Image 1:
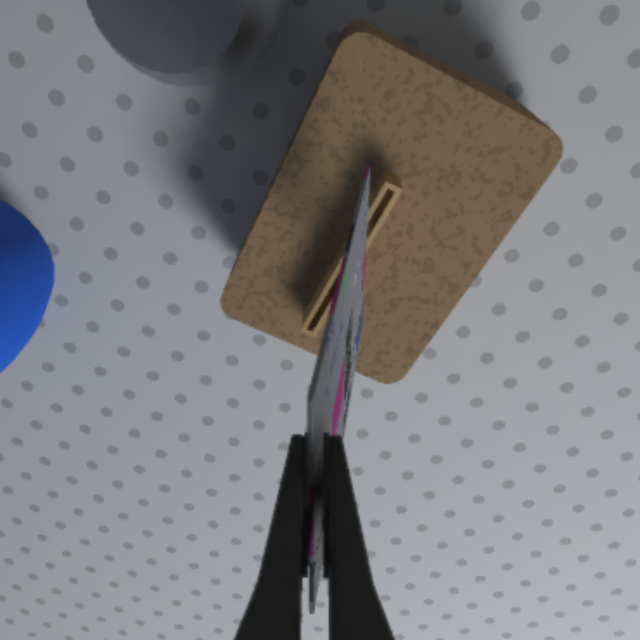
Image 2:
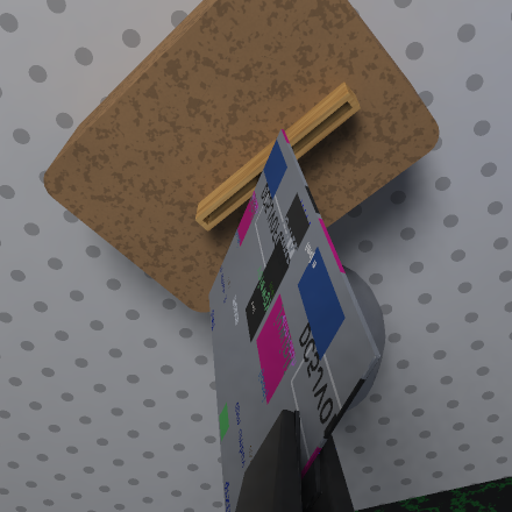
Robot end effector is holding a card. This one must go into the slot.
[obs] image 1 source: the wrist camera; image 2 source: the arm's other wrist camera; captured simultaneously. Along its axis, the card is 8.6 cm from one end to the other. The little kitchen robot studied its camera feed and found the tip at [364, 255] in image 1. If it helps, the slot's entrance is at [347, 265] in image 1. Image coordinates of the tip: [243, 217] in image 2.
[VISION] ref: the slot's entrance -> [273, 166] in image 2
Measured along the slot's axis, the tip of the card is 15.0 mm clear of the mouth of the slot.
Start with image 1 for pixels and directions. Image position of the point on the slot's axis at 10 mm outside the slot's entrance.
[347, 280]

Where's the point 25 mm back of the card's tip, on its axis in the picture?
[354, 306]

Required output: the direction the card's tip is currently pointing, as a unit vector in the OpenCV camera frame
[0.18, -0.53, 0.83]

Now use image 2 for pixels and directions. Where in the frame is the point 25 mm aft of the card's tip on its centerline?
[253, 267]

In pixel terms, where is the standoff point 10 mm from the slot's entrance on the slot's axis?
[273, 182]

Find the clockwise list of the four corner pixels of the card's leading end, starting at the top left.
[278, 133], [281, 134], [213, 291], [210, 290]

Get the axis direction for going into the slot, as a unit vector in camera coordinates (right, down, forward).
[-0.02, -0.55, 0.83]

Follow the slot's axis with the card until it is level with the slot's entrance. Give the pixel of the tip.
[245, 192]

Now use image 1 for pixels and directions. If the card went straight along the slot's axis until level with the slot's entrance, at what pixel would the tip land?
[363, 234]

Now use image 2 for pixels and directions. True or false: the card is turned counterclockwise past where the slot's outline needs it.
True

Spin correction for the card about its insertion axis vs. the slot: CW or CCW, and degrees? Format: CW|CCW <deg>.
CW 25

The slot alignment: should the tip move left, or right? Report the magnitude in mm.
8.1 mm right

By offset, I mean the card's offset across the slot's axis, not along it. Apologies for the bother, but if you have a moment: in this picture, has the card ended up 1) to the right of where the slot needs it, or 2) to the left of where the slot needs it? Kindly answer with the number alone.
2

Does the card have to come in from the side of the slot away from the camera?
Yes

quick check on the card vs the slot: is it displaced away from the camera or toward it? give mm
away from the camera, 8.5 mm

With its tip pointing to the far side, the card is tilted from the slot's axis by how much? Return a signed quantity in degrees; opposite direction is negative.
1

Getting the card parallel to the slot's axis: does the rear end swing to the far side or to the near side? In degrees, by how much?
1° to the far side
